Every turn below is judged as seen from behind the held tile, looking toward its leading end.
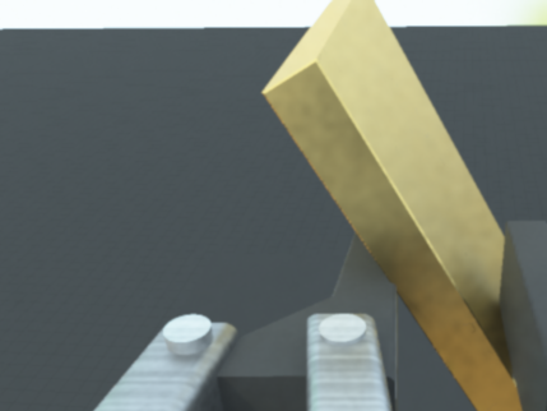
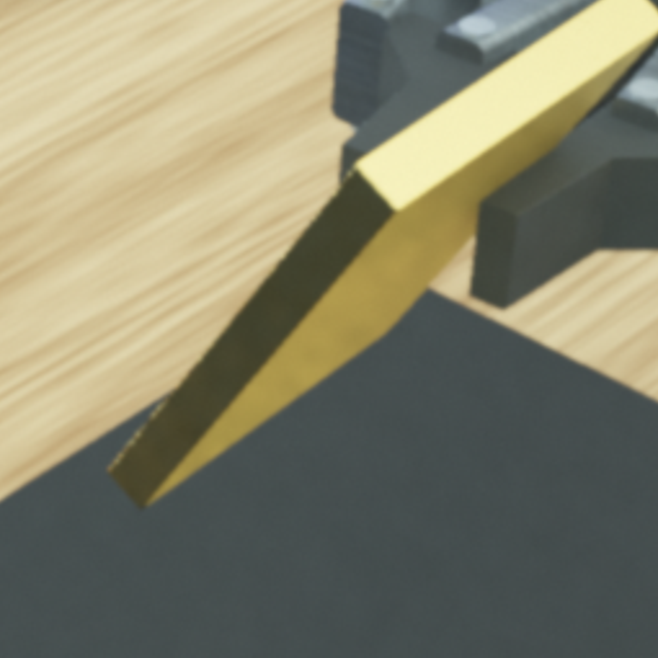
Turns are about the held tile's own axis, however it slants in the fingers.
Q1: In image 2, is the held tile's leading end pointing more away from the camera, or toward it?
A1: Toward

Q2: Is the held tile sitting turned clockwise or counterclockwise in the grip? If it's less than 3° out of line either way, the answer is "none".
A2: Counterclockwise
